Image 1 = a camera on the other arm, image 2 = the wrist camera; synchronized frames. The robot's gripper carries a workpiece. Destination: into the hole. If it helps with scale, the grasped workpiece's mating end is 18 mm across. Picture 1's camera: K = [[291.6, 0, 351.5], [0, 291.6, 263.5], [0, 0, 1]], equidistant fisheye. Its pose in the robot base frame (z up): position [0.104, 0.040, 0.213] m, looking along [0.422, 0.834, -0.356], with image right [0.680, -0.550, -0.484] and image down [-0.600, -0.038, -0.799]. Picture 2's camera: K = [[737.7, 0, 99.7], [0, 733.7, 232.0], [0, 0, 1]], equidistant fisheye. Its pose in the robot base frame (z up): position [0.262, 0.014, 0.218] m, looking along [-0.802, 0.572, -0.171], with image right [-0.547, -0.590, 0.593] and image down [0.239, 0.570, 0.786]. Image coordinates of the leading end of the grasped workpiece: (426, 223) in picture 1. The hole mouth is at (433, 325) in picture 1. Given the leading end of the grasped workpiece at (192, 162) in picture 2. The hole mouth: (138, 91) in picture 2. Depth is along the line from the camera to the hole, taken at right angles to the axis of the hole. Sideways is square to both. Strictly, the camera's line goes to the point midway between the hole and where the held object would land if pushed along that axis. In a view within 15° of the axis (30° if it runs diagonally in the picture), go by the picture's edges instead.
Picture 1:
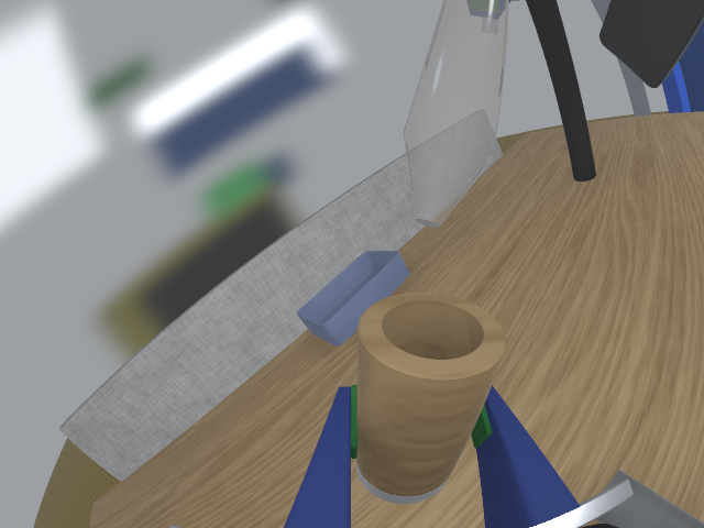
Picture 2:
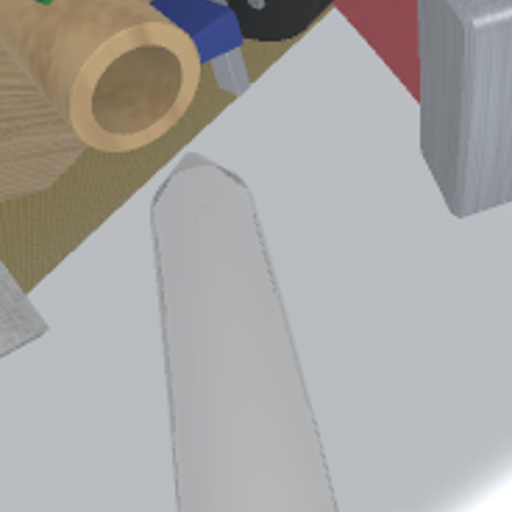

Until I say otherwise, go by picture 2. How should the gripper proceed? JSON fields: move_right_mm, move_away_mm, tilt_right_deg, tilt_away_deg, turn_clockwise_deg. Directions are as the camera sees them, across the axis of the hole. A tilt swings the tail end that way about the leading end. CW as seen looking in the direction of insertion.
{"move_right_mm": 2.2, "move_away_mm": -2.8, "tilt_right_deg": 16, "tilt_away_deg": 24, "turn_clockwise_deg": 0}
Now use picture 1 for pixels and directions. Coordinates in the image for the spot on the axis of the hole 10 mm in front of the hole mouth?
(439, 282)
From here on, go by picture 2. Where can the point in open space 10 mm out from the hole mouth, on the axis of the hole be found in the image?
(163, 116)
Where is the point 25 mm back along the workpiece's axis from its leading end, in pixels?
(208, 241)
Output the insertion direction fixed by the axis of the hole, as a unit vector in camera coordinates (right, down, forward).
[-0.46, -0.63, 0.63]
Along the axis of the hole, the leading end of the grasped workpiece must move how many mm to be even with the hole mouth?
21.0 mm
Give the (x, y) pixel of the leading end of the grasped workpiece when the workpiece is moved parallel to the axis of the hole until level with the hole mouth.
(137, 105)
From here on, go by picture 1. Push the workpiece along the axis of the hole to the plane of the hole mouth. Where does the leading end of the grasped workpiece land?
(416, 322)
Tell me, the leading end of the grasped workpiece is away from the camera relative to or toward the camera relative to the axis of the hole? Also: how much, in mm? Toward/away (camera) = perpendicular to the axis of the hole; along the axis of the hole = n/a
0.4 mm away
